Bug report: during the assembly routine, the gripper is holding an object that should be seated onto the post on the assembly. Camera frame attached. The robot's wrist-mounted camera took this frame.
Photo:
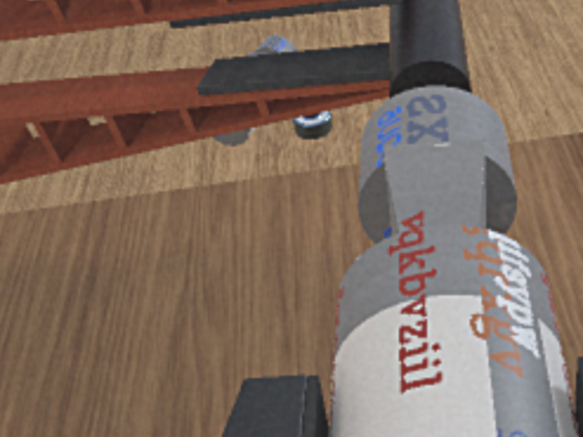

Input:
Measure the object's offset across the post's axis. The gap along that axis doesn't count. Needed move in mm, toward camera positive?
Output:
-2 mm

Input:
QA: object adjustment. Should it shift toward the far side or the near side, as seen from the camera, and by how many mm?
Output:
Far side, 2 mm

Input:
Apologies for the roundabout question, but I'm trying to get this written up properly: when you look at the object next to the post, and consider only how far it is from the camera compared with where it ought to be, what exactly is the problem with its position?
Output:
It's too close to the camera
